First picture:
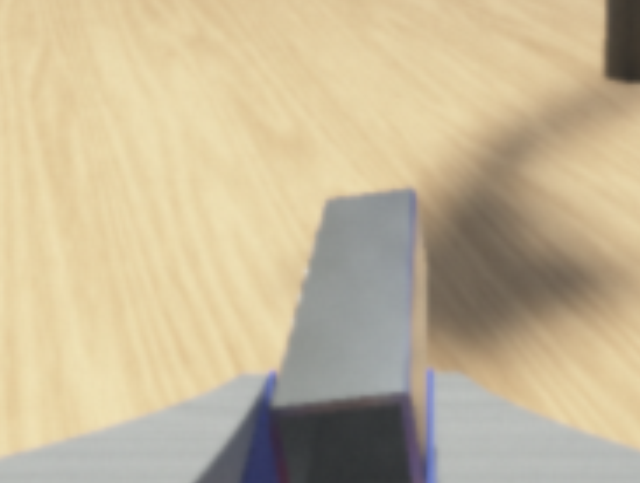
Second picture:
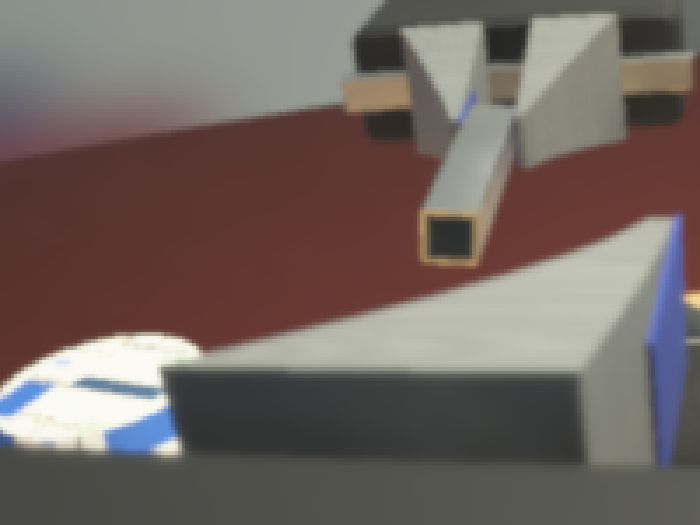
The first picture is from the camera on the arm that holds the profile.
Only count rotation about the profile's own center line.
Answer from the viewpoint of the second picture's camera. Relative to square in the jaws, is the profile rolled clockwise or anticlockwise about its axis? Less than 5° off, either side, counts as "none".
Clockwise

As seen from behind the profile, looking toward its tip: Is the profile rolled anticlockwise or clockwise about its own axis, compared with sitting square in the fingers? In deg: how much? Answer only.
Anticlockwise, 7.3°
